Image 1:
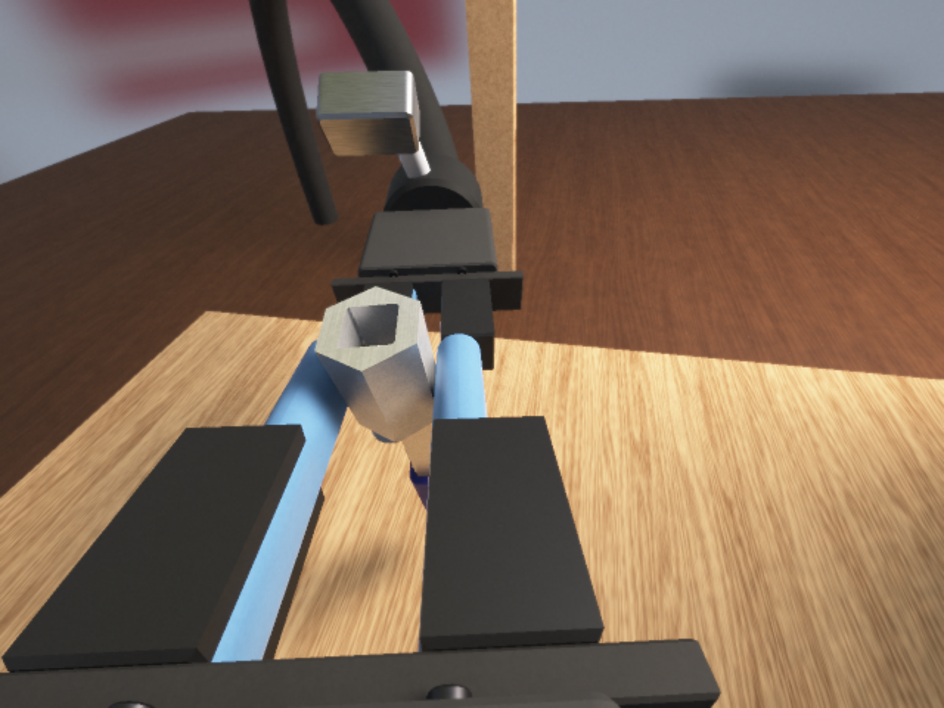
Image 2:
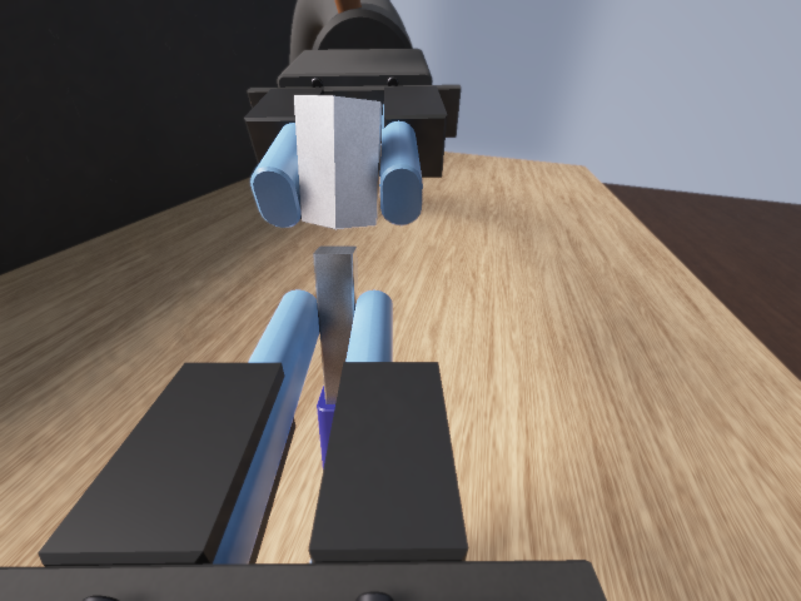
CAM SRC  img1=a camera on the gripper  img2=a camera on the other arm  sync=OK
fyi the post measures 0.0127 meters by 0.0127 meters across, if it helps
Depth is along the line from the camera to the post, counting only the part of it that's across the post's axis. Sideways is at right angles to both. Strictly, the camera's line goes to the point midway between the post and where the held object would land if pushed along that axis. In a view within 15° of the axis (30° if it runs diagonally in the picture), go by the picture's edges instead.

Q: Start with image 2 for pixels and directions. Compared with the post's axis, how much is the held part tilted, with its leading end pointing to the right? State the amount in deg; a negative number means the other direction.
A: -2

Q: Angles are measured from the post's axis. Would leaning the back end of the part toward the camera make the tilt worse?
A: Yes

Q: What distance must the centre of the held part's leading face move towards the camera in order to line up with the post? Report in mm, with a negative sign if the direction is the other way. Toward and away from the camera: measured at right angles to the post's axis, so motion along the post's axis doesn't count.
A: 3

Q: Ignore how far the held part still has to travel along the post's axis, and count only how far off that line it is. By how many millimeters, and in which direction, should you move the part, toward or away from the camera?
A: 3 mm toward the camera
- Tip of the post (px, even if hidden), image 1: (412,404)
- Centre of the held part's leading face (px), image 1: (401,402)
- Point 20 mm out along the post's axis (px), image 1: (402,373)
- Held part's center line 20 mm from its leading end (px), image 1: (384,362)
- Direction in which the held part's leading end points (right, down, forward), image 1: [0.08, 0.62, 0.78]
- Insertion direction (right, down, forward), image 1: [0.02, 0.55, 0.84]
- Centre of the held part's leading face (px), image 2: (342,219)
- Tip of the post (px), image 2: (335,249)
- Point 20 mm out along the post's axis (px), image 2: (331,186)
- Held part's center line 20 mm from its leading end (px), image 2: (341,154)
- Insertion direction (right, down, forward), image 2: [-0.01, 0.93, 0.36]
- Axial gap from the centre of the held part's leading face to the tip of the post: 9 mm
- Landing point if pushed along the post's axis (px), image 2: (343,247)
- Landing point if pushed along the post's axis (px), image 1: (405,415)

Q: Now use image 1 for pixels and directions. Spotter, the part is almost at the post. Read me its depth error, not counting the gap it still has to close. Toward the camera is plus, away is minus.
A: +3 mm

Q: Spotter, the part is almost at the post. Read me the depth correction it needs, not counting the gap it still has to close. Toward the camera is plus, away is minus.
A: -3 mm
